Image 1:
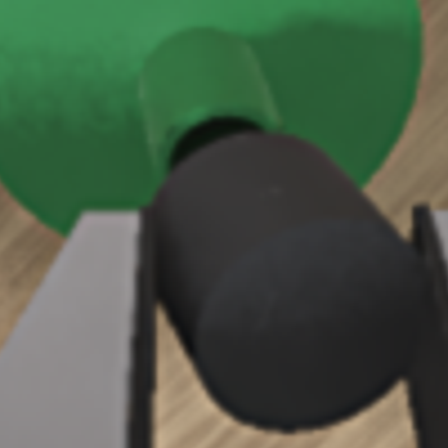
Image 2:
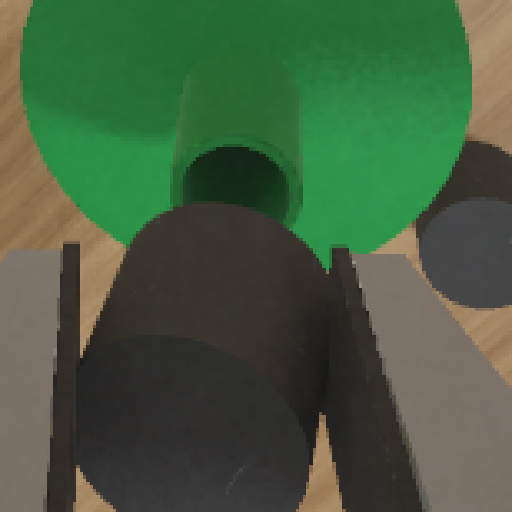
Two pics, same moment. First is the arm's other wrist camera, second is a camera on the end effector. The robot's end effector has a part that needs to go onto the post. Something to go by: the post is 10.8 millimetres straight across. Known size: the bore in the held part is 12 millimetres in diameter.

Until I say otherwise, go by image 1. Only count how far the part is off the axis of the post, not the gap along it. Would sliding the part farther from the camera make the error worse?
No
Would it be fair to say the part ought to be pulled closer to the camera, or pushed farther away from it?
pushed
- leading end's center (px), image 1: (247, 231)
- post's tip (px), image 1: (223, 165)
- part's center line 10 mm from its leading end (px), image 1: (294, 298)
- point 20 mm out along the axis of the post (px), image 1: (264, 302)
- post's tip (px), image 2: (235, 195)
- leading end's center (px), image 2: (228, 296)
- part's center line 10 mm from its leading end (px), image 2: (198, 394)
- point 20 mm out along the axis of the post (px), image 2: (225, 361)
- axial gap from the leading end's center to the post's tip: 1.19 cm
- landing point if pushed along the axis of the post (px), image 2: (233, 204)
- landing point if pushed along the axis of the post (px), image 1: (225, 155)
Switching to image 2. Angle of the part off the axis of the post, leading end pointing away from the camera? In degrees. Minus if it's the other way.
-3
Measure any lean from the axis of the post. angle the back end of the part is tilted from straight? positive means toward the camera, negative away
-3°
